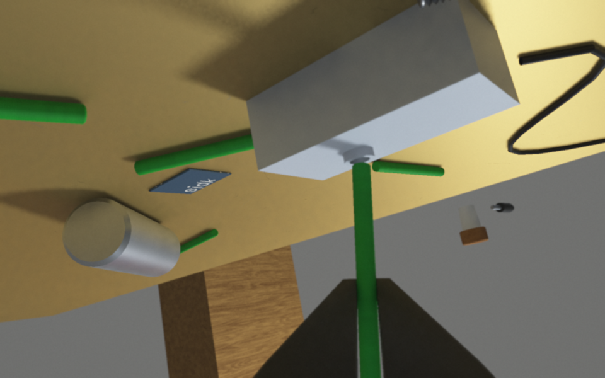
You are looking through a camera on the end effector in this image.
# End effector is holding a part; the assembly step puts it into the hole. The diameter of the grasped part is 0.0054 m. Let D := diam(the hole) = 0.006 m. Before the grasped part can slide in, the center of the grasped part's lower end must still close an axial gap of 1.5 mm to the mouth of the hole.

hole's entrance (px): (359, 160)
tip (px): (361, 164)
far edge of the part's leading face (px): (361, 166)
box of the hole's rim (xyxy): [349, 157, 369, 164]
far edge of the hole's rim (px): (360, 163)
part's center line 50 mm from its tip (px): (369, 344)
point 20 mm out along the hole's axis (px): (374, 226)
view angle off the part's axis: 72 degrees
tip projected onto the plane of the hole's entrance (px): (360, 159)
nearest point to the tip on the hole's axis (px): (361, 165)
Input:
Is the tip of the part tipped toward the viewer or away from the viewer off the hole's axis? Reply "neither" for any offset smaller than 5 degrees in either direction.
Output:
neither
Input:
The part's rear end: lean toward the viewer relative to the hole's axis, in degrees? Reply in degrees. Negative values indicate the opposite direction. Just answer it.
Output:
3
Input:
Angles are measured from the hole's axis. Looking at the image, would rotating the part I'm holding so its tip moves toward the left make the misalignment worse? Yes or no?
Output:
No
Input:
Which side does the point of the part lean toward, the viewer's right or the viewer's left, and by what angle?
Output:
The viewer's right, 10°
